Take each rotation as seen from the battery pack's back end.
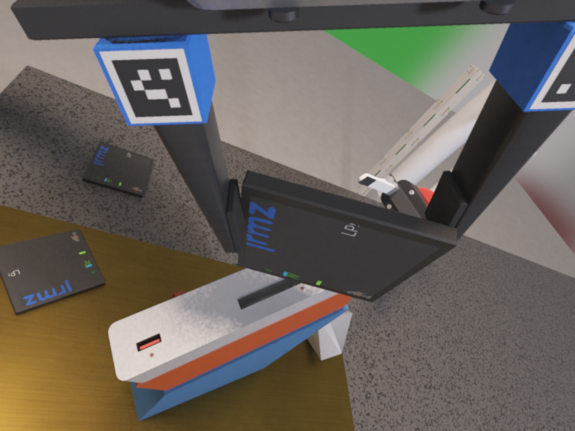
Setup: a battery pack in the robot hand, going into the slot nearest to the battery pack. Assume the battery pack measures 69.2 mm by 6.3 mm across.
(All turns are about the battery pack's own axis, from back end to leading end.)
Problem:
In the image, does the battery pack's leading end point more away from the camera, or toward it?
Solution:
Away
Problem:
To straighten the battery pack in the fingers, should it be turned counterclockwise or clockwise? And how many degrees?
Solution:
15° counterclockwise
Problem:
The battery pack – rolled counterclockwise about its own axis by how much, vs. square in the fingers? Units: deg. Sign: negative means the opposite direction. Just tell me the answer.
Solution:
-15
